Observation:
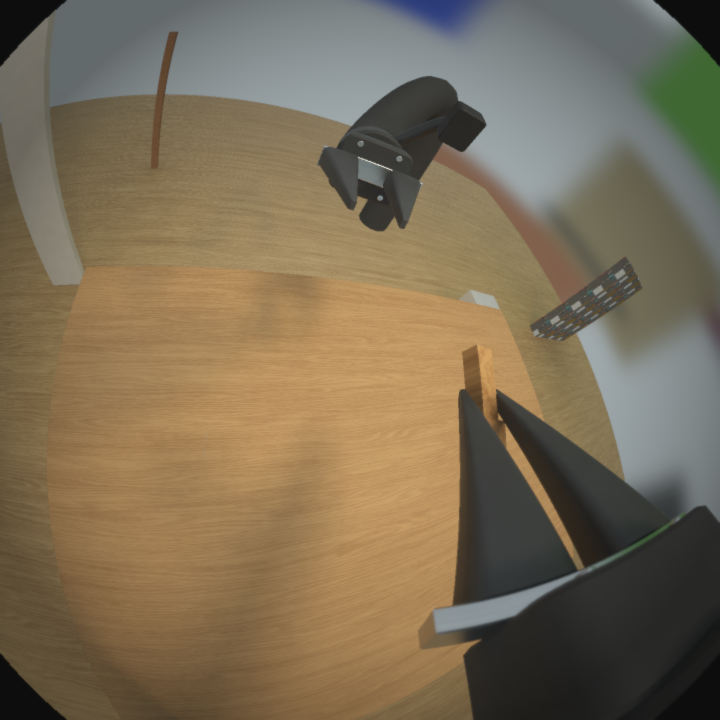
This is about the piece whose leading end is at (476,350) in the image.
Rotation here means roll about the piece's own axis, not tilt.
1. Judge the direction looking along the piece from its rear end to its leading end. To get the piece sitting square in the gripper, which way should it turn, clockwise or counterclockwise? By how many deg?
counterclockwise, 25°
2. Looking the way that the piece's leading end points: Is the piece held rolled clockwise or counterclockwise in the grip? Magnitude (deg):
clockwise, 25°
